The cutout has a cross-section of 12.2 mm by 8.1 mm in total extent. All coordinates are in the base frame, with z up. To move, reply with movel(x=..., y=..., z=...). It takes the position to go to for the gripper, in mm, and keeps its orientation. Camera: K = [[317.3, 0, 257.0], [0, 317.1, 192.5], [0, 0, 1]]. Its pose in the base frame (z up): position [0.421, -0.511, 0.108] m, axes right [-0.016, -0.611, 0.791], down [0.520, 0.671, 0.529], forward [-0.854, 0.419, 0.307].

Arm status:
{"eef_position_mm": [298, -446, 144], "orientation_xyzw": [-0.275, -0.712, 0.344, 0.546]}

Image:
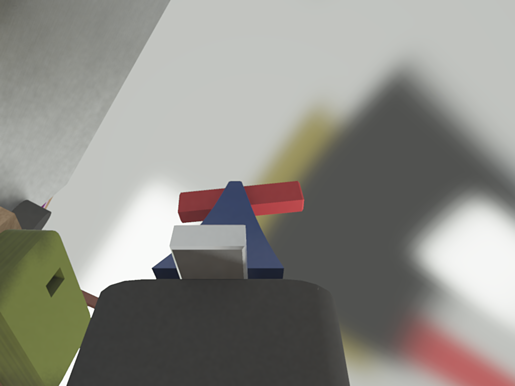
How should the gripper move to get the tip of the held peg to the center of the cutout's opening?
movel(x=304, y=-375, z=118)
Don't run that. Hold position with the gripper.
movel(x=298, y=-446, z=144)
